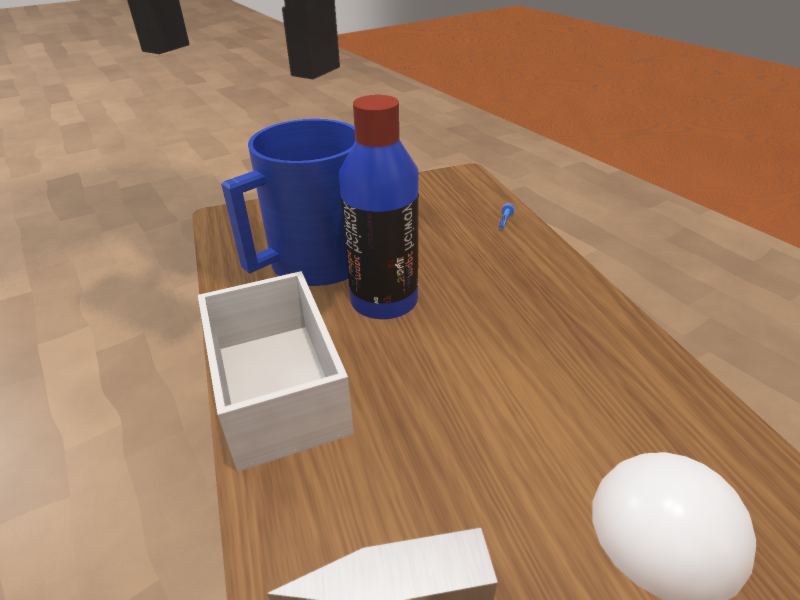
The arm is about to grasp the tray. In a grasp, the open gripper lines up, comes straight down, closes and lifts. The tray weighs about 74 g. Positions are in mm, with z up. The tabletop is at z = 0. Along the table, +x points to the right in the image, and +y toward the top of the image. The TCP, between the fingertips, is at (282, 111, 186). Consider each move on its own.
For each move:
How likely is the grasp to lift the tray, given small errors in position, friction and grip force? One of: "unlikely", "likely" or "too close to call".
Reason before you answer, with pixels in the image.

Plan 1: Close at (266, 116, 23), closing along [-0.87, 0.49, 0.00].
Open fingertips: (216, 285) and (312, 322)
Their height above the table: 23 mm
Way in: a finger hits the tray at (308, 292).
Answer: unlikely

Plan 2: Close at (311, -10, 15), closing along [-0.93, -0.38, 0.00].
Open fingertips: (218, 491) and (379, 437)
Their height above the table: 15 mm
Way in: clear.
Between the pads: nothing. They close 8 mm to the side of it.
Answer: unlikely

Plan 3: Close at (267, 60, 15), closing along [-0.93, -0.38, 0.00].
Open fingertips: (176, 388) and (315, 350)
Their height above the table: 15 mm
Way in: a finger hits the tray at (319, 327).
Answer: unlikely
